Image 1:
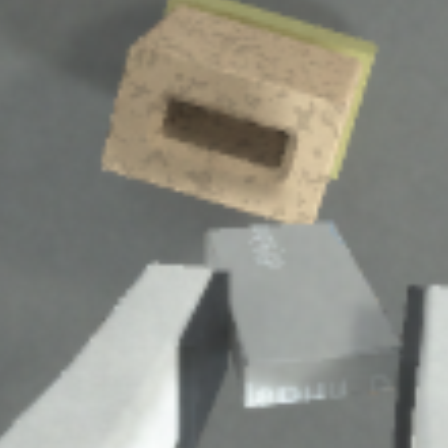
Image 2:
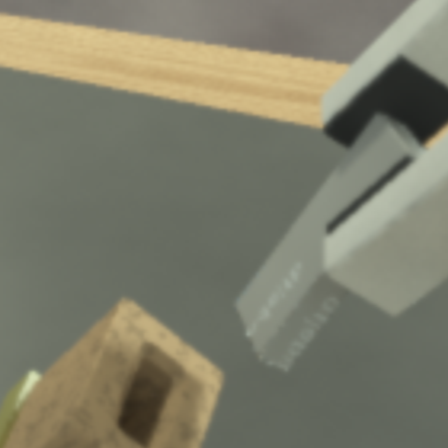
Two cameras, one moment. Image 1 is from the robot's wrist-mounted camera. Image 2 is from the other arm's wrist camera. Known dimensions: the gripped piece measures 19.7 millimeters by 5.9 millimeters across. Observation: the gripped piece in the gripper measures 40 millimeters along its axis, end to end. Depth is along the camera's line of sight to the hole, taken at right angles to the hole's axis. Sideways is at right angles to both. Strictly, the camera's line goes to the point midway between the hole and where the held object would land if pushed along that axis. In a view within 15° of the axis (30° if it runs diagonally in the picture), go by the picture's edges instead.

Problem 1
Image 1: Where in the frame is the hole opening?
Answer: (222, 138)
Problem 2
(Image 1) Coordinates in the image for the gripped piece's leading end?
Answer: (270, 242)
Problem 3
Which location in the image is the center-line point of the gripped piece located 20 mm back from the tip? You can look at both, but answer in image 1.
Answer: (294, 301)
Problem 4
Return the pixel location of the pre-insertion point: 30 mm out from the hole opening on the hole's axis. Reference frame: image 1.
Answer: (173, 213)
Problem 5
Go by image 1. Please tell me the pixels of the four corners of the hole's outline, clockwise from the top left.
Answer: (166, 100), (288, 137), (277, 175), (156, 139)
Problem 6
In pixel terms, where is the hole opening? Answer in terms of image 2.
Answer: (152, 396)
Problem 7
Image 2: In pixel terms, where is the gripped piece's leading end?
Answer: (258, 338)
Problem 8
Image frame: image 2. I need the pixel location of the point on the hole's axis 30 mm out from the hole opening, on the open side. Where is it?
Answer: (270, 293)
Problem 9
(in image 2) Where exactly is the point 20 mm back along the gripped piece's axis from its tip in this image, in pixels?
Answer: (331, 242)
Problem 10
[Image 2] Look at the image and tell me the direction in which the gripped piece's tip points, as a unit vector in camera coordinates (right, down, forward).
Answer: [-0.50, 0.75, 0.43]
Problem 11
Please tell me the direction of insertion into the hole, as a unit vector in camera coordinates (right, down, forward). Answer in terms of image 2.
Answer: [-0.51, 0.52, 0.69]
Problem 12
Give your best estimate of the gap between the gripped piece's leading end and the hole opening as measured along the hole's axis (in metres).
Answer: 0.0135
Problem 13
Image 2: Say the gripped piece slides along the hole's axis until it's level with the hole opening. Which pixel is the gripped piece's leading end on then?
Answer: (207, 381)
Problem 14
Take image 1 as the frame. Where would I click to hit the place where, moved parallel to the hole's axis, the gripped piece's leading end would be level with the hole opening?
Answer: (284, 207)
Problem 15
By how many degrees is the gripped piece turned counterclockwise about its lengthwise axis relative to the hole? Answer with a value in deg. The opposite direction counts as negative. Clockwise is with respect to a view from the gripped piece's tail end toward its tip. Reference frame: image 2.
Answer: +13
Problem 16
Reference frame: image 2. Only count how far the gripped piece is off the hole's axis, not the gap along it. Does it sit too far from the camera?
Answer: Yes.
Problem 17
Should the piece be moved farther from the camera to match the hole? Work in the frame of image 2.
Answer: No
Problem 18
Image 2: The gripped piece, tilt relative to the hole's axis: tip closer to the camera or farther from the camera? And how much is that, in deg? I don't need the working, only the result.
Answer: 16° closer
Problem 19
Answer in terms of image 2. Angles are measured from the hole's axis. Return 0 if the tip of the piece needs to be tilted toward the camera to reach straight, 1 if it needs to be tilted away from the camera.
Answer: 1
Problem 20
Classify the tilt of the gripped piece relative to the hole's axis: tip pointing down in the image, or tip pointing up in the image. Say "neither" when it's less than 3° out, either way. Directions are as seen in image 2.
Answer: Down
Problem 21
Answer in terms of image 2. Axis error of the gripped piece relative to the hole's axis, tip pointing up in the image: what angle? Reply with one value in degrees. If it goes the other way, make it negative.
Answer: -12
